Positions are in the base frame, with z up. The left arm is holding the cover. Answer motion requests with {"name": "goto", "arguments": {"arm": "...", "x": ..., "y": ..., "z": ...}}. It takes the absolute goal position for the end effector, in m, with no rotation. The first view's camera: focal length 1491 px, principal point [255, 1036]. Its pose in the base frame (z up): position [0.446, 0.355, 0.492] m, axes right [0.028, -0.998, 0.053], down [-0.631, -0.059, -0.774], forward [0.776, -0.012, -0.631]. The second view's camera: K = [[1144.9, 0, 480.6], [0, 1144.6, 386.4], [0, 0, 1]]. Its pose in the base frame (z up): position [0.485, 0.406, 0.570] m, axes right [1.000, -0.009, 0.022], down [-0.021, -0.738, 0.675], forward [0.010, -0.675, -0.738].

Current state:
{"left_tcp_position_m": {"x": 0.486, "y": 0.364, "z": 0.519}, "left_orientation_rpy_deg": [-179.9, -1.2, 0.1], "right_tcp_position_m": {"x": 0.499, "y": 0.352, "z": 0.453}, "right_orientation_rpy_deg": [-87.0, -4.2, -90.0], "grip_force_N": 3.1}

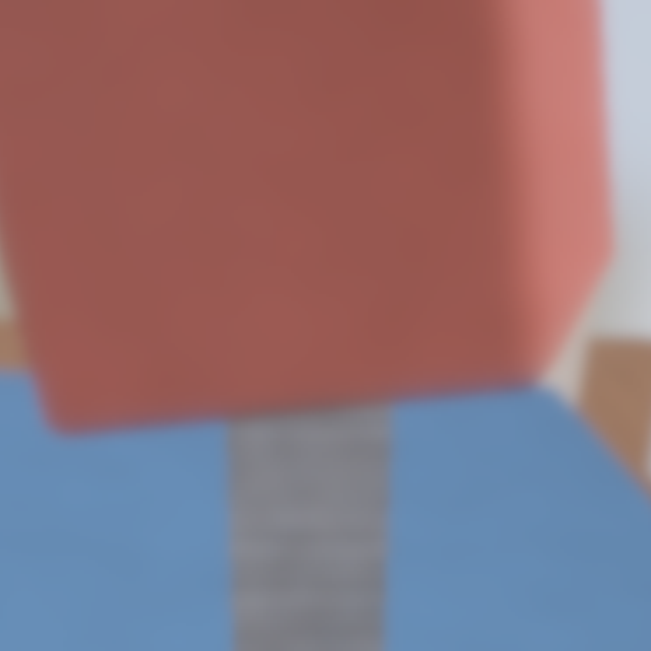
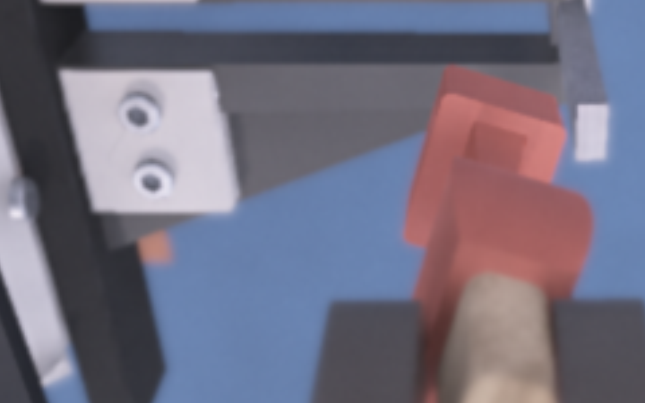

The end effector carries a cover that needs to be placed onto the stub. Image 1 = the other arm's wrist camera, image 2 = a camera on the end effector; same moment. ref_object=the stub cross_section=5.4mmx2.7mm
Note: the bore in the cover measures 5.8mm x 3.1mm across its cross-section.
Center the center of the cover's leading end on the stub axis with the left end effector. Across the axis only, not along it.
{"name": "goto", "arguments": {"arm": "left", "x": 0.496, "y": 0.365, "z": 0.519}}
